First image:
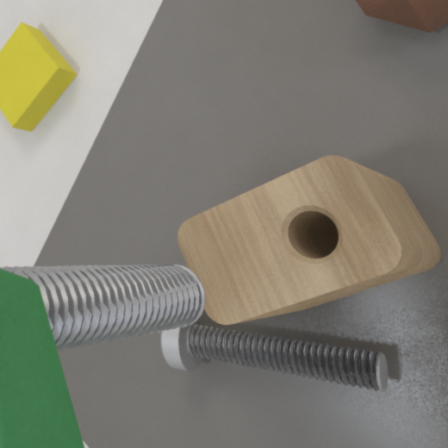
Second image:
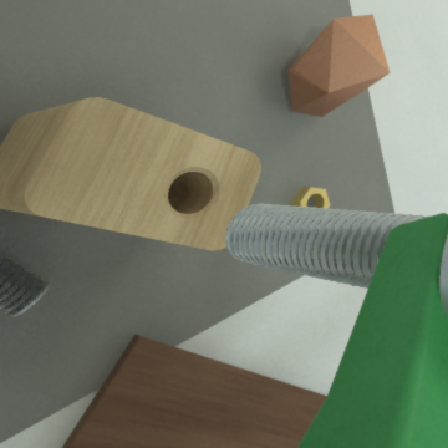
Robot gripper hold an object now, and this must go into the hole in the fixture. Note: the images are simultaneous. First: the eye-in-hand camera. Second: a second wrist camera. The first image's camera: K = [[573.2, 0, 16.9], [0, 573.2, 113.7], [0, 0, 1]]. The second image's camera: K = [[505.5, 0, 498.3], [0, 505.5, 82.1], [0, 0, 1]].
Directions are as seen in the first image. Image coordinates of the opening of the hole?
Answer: (311, 234)
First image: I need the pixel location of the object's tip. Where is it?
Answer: (178, 295)
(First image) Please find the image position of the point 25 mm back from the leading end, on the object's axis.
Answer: (125, 300)
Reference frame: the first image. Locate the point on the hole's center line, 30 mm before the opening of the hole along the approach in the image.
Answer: (281, 231)
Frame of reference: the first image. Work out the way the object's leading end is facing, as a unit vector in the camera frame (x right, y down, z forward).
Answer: [0.68, 0.18, 0.71]
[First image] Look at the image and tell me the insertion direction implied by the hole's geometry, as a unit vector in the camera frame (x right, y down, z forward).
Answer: [0.68, 0.18, 0.71]
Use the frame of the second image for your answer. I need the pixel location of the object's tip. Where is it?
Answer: (253, 232)
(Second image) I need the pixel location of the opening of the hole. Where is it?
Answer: (193, 192)
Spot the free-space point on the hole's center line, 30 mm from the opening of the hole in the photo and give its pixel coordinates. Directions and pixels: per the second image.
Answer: (229, 194)
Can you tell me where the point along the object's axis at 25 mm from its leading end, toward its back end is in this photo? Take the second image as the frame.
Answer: (305, 239)
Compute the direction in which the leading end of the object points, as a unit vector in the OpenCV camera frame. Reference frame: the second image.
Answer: [-0.80, 0.10, 0.59]
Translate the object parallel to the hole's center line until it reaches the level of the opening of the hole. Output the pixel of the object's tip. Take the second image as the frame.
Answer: (138, 216)
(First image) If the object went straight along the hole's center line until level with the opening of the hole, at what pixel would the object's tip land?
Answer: (289, 284)
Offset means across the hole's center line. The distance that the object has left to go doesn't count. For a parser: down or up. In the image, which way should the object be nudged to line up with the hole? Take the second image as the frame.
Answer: up
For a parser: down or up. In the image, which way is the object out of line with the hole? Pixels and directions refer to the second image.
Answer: down
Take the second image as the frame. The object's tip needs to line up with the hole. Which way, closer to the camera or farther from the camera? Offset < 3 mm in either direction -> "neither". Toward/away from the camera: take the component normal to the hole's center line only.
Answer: farther
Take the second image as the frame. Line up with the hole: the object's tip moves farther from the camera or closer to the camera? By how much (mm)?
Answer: 16.8 mm farther
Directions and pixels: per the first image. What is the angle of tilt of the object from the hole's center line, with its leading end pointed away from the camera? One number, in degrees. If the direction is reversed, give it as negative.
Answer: 0
